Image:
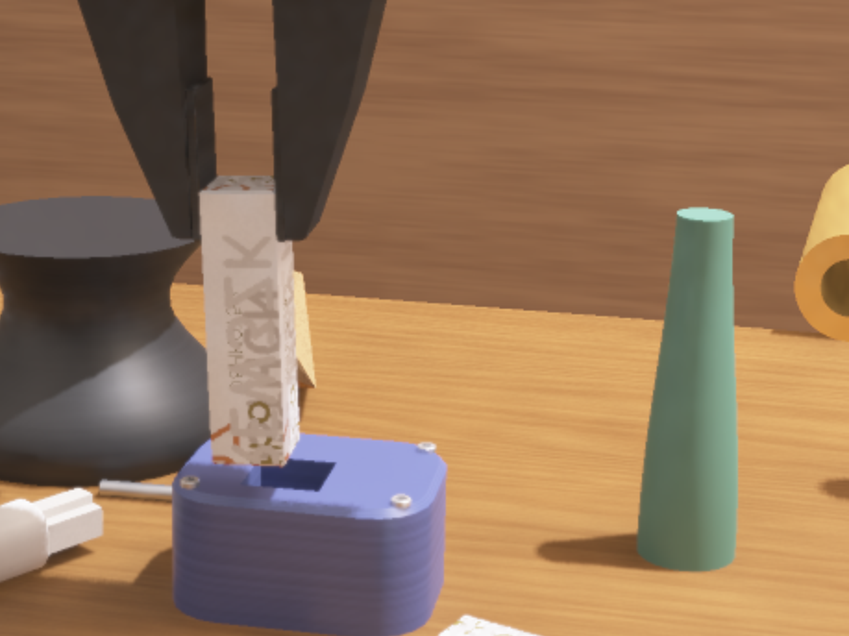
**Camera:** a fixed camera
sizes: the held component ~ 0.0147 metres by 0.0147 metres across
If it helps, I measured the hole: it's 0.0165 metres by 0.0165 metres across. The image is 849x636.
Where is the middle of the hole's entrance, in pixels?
x=289, y=473

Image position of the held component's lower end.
x=256, y=452

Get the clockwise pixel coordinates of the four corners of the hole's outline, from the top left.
x=261, y=456, x=336, y=462, x=319, y=491, x=240, y=484

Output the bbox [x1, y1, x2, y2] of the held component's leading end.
[215, 440, 296, 466]

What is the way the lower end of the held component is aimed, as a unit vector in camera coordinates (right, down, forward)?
[0.02, 0.98, 0.22]

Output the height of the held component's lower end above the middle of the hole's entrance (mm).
8.4 mm

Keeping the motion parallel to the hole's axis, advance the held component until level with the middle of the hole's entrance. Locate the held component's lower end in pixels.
x=256, y=492

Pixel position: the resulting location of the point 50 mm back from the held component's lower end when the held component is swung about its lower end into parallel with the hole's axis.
x=256, y=211

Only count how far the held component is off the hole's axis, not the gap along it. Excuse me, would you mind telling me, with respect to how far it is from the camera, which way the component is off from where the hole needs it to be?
Too near the camera

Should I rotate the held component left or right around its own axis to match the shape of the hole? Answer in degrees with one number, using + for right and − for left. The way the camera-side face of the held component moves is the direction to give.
-2

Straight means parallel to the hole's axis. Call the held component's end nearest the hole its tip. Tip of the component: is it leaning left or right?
Right.

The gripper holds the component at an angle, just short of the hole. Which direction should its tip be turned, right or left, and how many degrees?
Left, 2 degrees

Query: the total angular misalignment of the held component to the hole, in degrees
2 degrees
